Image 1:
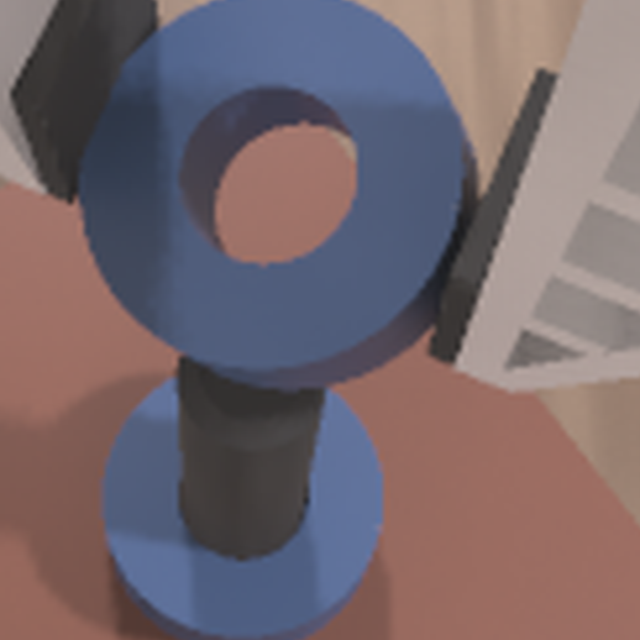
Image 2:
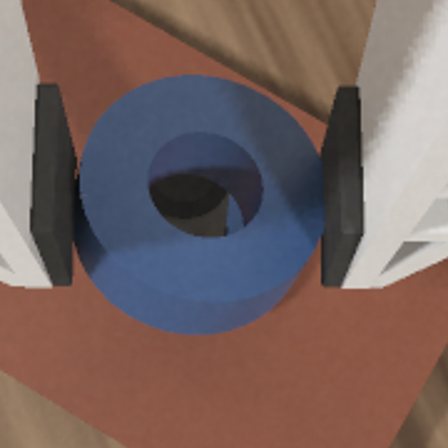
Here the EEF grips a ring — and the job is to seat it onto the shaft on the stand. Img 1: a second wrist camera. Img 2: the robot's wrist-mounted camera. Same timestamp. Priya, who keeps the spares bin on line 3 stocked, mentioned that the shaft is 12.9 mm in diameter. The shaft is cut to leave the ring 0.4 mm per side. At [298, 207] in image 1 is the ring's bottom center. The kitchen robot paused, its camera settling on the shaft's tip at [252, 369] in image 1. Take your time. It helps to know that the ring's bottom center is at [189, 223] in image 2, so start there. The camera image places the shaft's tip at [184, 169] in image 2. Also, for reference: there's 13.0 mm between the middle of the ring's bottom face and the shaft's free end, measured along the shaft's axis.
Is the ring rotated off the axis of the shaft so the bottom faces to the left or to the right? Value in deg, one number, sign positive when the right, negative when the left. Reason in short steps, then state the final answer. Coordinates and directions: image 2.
Bottom at [189, 223]
10 mm back along its center line: [204, 188]
If it were straight, that would be at [189, 206]
The difference has a component of 15.1 px to the right
At about 8.53 px/mm, that's 15.1 / 8.53 = 1.8 mm
Its top leans asin(1.8 / 10) = 10° that way, so its bottom points to the left
Final answer: -10

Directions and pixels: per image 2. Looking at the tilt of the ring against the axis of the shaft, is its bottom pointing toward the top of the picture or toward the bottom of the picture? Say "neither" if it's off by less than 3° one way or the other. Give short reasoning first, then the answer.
Bottom at [189, 223]
10 mm back along its center line: [204, 188]
If it were straight, that would be at [189, 206]
The difference has a component of 19.0 px toward the top of the picture
At about 8.32 px/mm, that's 19.0 / 8.32 = 2.3 mm
Its top leans asin(2.3 / 10) = 13° that way, so its bottom points toward the bottom of the picture
Final answer: Down

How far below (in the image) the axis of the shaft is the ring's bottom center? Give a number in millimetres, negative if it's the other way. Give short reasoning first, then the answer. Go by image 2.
Bottom at [189, 223], shaft at [184, 169]
Gap along the axis ≈ 13.0 mm
Pushed straight on, it lands at [189, 243]
Its miss has a component of 73.7 px toward the bottom of the picture
Scale that way ≈ 7.24 px/mm
Offset = 73.7 / 7.24 = 10.2 mm
Final answer: 10.2

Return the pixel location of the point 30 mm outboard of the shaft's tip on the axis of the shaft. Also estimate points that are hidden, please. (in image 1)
[262, 245]

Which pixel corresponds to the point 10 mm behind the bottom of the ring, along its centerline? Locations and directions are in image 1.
[270, 177]

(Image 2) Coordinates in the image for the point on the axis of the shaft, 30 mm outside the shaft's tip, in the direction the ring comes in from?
[182, 105]

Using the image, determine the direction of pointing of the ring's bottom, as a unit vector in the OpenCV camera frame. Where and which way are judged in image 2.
[-0.19, 0.43, 0.88]

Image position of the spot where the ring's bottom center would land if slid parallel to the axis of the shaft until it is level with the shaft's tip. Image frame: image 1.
[292, 262]
